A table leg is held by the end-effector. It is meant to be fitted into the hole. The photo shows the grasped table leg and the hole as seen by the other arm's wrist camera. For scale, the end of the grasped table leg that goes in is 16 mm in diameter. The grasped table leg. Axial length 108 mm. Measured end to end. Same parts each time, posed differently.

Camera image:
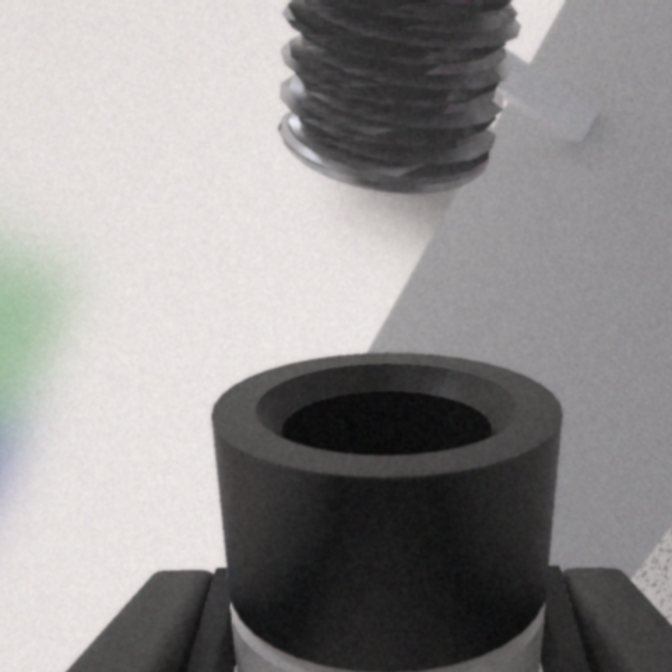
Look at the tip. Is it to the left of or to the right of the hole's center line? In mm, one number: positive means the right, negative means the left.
0.0
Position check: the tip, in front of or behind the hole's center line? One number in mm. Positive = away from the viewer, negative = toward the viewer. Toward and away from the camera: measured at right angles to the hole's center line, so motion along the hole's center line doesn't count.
5.0
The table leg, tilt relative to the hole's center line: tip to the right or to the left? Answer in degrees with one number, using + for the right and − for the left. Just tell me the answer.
-8
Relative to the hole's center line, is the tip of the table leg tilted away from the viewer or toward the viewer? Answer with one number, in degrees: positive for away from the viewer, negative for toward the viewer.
18
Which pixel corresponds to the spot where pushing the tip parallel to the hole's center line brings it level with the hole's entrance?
[386, 382]
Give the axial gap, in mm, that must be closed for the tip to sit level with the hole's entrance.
18.0 mm

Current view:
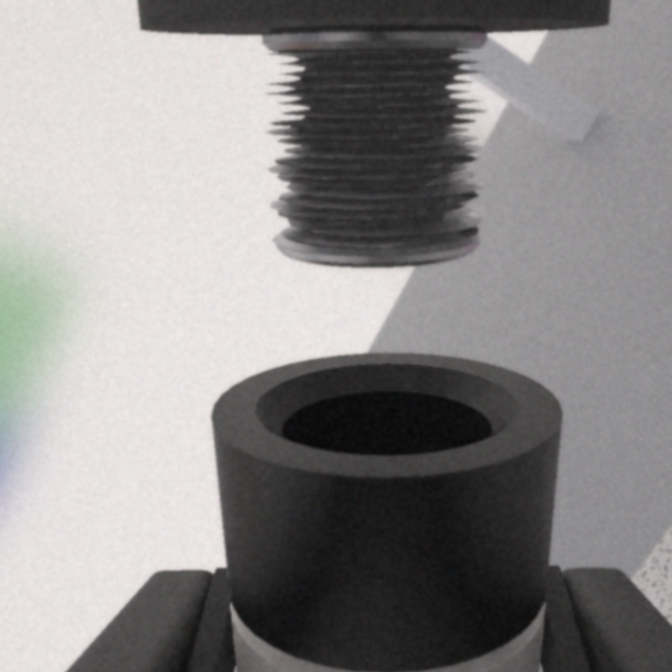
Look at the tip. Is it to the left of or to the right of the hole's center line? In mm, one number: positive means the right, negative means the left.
-0.6
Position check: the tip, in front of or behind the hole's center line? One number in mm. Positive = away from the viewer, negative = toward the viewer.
3.5
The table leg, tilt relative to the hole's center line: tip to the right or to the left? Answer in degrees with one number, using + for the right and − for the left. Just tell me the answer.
0
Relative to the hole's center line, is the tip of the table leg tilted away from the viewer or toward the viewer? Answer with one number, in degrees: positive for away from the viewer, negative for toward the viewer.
0
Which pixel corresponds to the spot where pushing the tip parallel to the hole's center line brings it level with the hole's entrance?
[379, 388]
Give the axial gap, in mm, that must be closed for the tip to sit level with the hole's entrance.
11.2 mm

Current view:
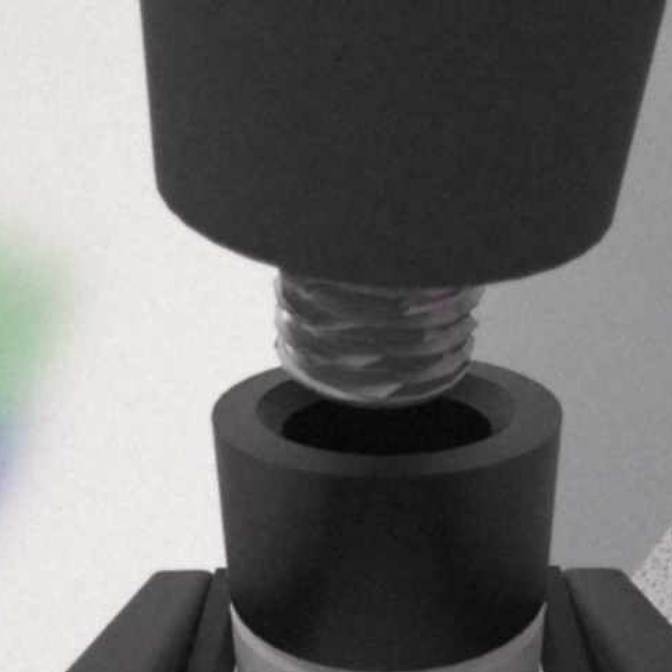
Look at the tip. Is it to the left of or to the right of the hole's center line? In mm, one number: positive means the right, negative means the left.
-1.0
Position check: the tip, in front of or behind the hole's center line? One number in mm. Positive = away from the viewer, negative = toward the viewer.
3.6
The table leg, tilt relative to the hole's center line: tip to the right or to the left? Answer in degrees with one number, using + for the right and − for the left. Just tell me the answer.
-5
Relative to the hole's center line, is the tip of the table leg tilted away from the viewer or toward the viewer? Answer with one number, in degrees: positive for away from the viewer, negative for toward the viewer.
16
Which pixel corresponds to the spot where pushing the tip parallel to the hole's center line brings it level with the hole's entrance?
[374, 388]
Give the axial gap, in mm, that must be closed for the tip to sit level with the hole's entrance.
2.9 mm

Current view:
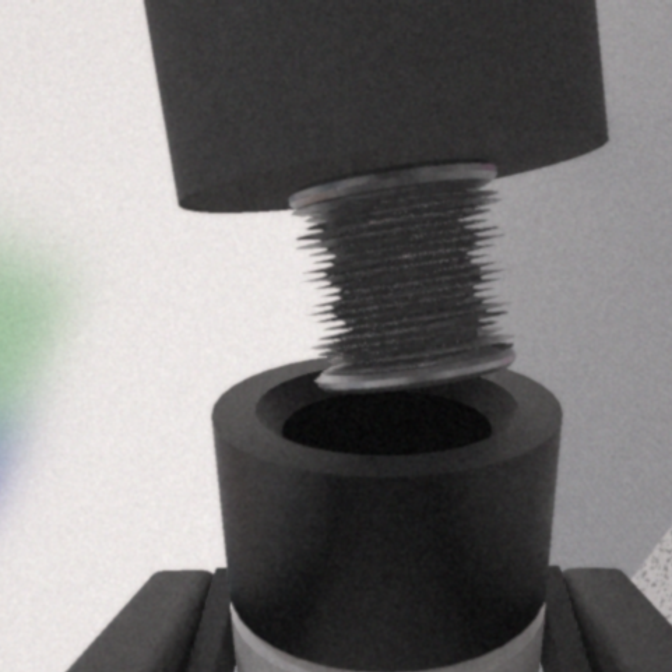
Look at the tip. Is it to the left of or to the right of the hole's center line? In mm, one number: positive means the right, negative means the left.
2.4
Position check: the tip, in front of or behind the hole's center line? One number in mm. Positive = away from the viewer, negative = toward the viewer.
0.7
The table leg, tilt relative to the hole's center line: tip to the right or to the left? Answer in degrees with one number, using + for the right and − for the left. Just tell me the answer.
8
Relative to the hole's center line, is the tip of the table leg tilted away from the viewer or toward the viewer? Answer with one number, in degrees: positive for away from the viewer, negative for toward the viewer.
-12
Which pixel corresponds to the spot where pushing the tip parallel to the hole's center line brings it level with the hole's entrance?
[417, 400]
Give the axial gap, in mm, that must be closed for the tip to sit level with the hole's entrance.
2.0 mm
